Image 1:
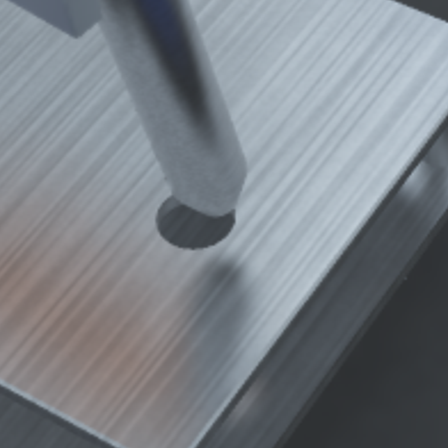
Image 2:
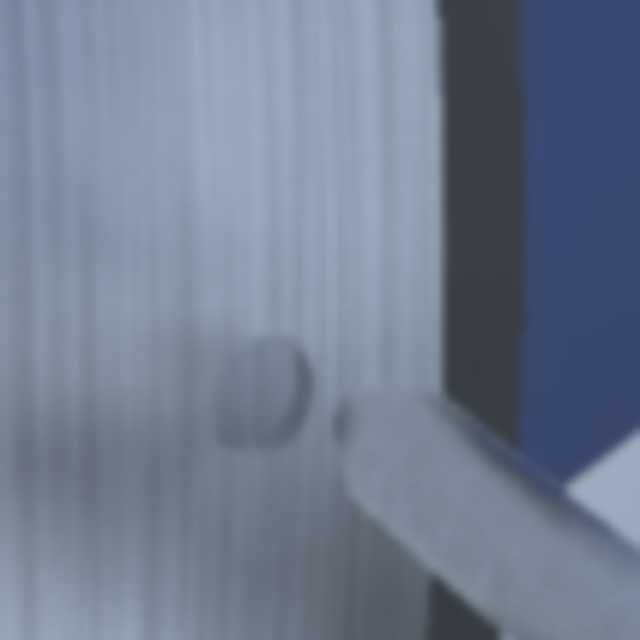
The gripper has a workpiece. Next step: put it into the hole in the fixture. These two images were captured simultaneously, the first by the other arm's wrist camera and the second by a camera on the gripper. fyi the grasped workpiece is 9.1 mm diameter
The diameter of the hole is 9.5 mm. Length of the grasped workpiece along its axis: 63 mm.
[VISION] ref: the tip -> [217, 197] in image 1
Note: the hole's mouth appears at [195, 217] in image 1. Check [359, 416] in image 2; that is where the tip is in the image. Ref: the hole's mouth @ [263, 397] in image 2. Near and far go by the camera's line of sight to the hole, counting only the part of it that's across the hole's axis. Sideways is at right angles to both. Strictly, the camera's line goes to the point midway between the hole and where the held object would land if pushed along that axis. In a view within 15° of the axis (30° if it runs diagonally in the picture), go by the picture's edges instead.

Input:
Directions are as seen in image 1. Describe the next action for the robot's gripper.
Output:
Swing the workpiece's tail end 8.0° to the right and 7.4° further from the camera, pivoting on its tip. Shift the workpiece 3 mm to the left and 3 mm further from the camera. Then slide it straight in.
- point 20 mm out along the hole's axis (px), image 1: [180, 105]
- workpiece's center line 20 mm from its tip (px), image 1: [179, 102]
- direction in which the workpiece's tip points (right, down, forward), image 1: [0.17, 0.52, 0.84]
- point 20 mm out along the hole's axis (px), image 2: [423, 470]
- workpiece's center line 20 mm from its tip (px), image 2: [520, 548]
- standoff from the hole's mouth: 7 mm
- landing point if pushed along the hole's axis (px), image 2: [306, 393]
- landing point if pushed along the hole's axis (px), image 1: [221, 234]
